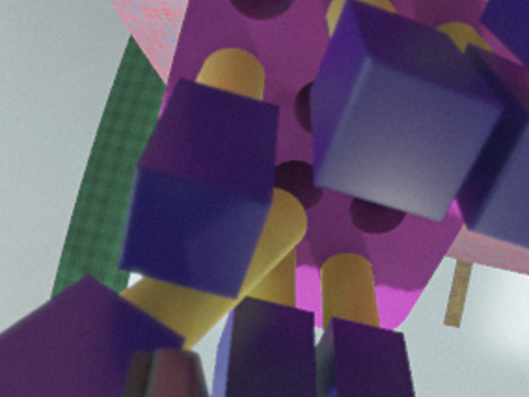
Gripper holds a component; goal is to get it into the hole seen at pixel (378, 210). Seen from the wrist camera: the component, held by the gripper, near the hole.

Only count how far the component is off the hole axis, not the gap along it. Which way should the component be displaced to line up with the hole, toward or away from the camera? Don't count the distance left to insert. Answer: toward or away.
away
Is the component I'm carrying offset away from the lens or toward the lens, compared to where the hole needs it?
It's offset toward the lens.
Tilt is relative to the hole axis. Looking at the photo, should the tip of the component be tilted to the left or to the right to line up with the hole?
To the left.
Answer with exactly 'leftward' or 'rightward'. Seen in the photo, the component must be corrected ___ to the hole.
rightward
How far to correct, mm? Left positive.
-23 mm
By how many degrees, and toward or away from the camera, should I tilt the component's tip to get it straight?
15 degrees, toward the camera.
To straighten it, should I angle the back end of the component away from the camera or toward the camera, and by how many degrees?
Away from the camera, 15 degrees
